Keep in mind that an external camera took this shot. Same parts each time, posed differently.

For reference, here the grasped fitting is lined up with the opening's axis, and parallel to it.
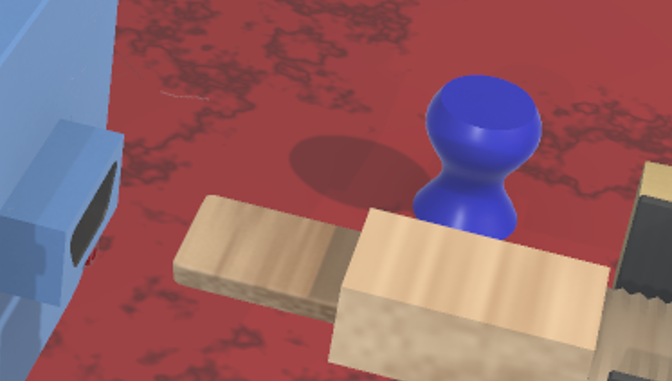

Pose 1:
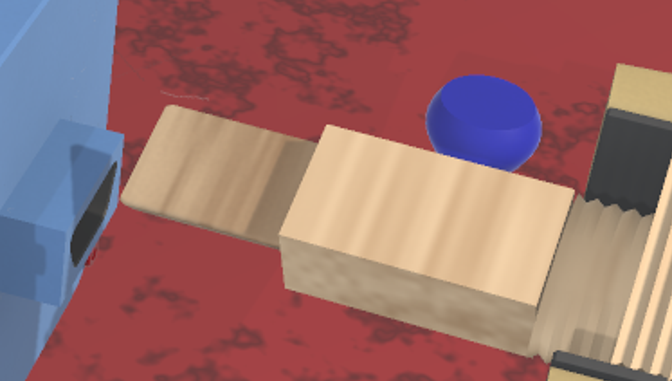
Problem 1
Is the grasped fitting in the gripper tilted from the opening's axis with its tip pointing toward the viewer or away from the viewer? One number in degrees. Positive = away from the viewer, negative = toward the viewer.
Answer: +6.5
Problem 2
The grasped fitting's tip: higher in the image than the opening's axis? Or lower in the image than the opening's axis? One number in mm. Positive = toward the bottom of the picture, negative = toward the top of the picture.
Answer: -9.2
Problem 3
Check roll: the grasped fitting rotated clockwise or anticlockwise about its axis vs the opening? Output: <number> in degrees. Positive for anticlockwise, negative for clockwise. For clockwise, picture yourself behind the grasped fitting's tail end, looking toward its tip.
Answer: +21.5
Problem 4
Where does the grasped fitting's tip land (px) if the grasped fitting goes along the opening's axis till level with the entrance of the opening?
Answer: [98, 150]

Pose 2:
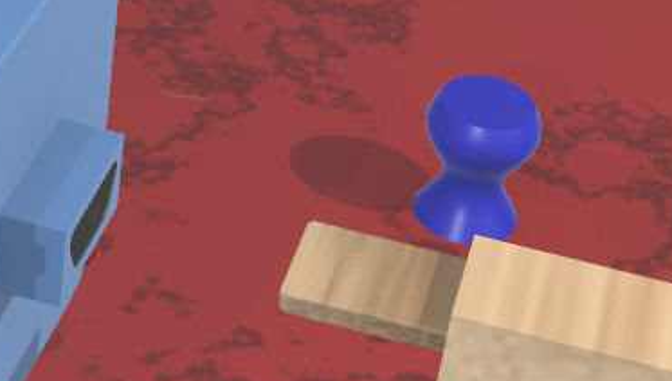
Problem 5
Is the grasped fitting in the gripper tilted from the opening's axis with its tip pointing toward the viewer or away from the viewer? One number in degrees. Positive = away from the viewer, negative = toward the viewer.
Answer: 0.0
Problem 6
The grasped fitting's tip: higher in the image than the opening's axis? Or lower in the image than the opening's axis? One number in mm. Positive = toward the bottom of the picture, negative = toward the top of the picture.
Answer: +0.1
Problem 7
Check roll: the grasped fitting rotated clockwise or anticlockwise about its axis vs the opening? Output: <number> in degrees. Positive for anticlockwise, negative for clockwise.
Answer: 0.0
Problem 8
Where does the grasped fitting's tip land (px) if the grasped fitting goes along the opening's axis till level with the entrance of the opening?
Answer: [92, 219]

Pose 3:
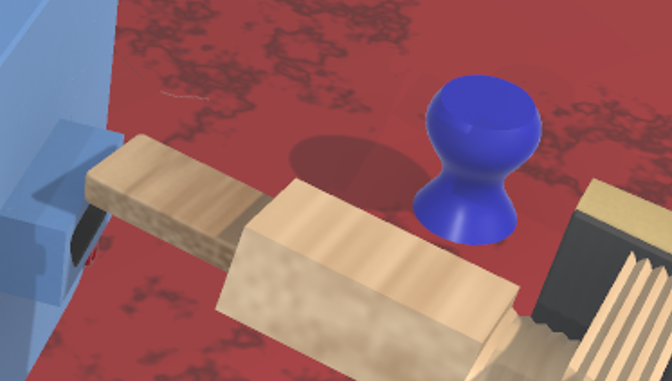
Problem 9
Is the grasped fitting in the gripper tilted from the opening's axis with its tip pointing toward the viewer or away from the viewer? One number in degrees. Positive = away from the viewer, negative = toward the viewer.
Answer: +4.3
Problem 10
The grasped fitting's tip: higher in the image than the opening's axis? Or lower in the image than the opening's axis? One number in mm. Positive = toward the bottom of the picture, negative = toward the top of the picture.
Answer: -7.1
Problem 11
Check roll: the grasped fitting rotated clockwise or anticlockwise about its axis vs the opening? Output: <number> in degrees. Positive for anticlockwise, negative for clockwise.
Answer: -10.9
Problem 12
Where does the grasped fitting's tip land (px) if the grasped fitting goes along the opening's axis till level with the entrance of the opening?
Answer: [98, 166]

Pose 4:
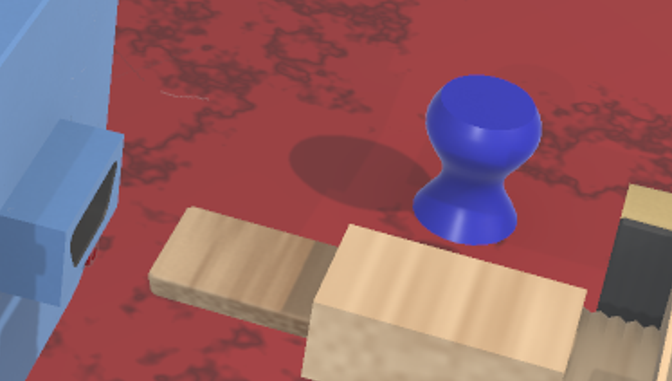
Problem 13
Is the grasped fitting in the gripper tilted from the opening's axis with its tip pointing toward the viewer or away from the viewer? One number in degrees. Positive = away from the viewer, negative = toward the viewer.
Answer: +2.1
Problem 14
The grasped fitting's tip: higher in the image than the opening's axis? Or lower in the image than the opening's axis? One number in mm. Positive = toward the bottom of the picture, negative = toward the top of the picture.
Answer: +2.2
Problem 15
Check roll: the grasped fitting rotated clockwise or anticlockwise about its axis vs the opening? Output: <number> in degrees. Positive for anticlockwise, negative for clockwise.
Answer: 0.0
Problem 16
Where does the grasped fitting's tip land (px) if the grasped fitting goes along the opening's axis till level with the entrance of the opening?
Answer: [90, 234]
